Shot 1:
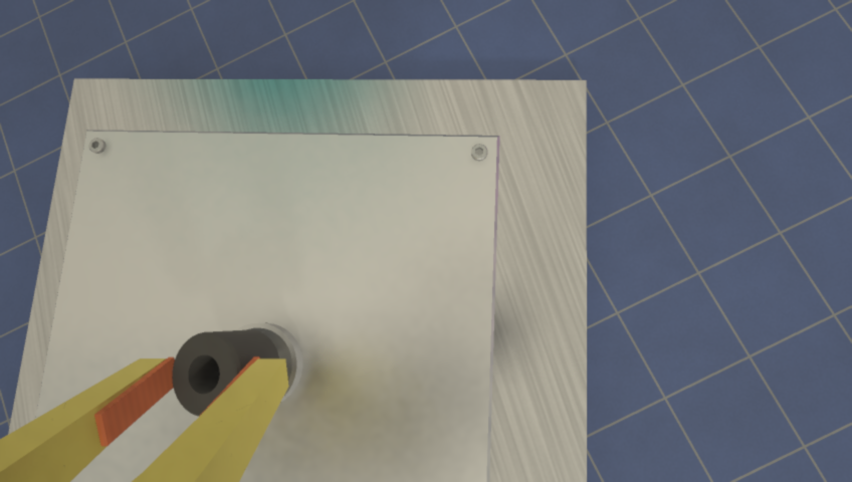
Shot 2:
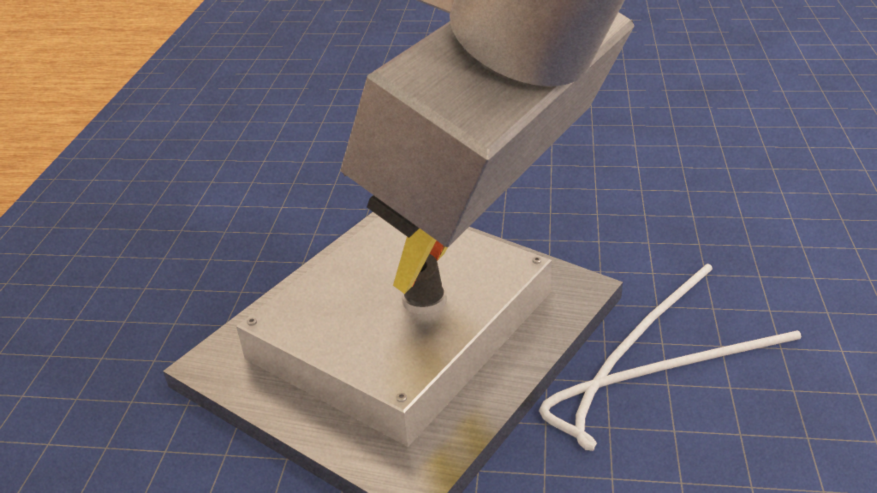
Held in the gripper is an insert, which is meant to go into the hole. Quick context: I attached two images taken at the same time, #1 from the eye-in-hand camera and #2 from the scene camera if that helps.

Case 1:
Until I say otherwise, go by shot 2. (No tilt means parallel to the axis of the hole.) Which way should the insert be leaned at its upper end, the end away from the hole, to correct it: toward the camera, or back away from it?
Back away from it
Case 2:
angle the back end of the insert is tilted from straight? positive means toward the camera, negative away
+10°
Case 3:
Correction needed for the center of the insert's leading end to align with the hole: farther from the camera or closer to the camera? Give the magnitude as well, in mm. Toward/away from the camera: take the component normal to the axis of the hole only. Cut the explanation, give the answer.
0.2 mm farther
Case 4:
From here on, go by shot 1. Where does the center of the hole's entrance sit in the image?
[255, 366]
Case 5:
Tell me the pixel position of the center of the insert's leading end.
[248, 367]
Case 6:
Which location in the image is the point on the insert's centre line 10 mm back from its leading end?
[220, 371]
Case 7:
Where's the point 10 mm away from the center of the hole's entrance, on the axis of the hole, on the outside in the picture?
[237, 369]
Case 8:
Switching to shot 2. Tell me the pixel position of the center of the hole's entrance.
[423, 292]
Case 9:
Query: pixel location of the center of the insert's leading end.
[423, 286]
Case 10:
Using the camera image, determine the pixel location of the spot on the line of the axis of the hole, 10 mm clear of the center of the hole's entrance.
[422, 276]
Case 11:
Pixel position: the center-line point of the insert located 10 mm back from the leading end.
[419, 273]
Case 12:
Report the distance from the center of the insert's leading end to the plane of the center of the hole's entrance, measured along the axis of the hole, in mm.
3.6
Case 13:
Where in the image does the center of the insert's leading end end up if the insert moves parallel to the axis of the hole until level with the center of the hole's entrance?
[423, 292]
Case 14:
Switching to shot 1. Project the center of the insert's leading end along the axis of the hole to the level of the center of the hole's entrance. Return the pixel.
[254, 365]
